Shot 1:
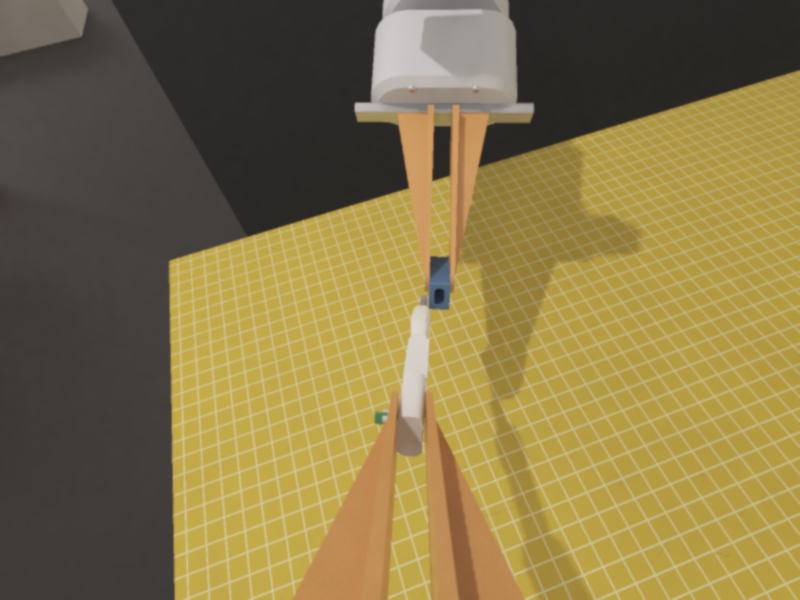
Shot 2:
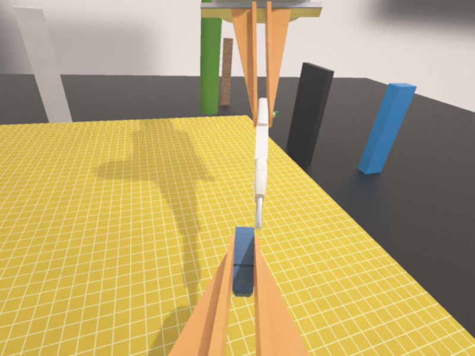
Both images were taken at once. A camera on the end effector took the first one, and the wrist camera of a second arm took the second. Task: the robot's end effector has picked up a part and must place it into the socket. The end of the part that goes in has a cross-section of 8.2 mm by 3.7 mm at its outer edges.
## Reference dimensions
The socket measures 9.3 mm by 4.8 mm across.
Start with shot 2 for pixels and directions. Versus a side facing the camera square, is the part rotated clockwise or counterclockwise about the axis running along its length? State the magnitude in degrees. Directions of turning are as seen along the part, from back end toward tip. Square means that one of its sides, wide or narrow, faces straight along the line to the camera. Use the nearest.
Can't tell exactly from this view: probably between 25.0° clockwise and 8.0° counterclockwise. I'd look again from closer, or from another side.

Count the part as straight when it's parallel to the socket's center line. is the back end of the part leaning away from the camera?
no

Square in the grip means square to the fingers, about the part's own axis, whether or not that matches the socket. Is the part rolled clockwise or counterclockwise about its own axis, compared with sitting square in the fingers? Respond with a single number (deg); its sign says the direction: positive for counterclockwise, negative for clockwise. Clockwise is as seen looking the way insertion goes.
-0.3

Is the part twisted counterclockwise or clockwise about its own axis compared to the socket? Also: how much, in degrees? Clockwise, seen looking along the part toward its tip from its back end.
0.0°

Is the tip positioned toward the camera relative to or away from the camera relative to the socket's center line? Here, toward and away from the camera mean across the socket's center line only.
Away

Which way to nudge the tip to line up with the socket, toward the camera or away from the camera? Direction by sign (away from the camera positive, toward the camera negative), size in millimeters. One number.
-2.2

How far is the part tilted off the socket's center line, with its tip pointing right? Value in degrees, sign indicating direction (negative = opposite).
-1.7

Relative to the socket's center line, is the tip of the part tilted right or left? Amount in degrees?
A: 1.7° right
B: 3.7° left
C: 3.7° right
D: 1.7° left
D
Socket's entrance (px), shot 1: (439, 297)
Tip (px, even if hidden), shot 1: (423, 302)
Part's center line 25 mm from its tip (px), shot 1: (421, 326)
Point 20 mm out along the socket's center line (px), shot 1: (439, 319)
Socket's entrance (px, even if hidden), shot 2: (244, 231)
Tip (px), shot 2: (258, 229)
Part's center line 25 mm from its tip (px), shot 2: (259, 189)
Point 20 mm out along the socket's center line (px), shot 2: (246, 199)
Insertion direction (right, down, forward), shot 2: [-0.05, 0.85, -0.53]
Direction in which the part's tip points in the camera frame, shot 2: [-0.07, 0.89, -0.45]
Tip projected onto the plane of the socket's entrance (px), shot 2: (258, 232)
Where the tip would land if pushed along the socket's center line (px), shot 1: (423, 300)

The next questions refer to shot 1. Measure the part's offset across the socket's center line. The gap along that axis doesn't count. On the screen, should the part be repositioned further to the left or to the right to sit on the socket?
It should be repositioned further to the right.
